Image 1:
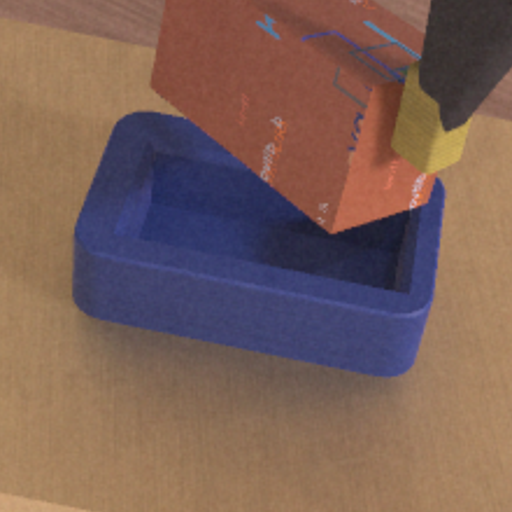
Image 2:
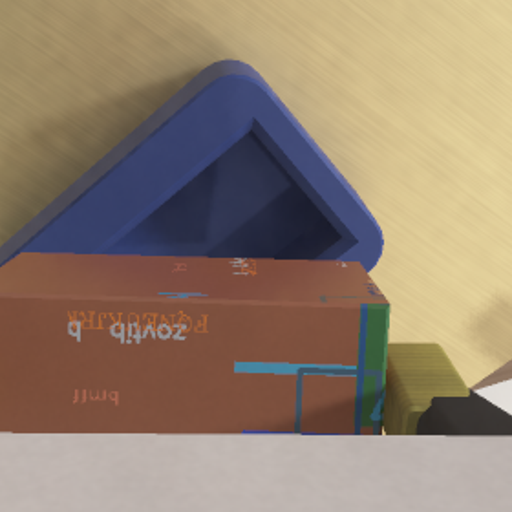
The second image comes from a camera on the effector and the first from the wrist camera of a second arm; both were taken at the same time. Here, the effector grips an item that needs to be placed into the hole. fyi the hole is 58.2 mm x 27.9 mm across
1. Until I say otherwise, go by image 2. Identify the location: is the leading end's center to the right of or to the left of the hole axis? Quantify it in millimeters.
Right, 1 mm
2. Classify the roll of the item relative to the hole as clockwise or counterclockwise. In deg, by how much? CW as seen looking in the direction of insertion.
Clockwise, 42°
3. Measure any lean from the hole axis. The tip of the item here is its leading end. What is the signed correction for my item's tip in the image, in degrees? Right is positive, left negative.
-4°
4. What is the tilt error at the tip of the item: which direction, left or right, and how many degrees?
Right, 4°
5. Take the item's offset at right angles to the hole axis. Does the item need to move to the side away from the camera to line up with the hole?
No
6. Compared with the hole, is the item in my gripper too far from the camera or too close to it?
It's too far from the camera.
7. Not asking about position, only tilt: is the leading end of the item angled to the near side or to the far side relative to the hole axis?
Far side
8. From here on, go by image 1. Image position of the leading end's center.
(284, 145)
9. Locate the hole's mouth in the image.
(274, 212)
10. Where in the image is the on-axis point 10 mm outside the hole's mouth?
(279, 178)
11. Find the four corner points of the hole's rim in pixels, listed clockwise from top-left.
(155, 144), (413, 197), (401, 285), (125, 229)
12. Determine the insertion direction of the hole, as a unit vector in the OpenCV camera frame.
[-0.14, 0.70, 0.70]
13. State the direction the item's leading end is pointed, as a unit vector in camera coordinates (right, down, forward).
[-0.22, 0.81, 0.55]
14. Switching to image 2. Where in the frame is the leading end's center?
(187, 332)
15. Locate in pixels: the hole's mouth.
(181, 282)
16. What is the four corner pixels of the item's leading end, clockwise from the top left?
(25, 254), (355, 263), (346, 409), (28, 397)
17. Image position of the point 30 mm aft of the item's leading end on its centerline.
(174, 390)
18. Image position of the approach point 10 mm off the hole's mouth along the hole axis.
(182, 303)
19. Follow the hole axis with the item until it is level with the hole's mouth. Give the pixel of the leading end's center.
(185, 287)
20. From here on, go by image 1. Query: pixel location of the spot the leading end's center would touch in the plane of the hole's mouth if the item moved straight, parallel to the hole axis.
(273, 217)
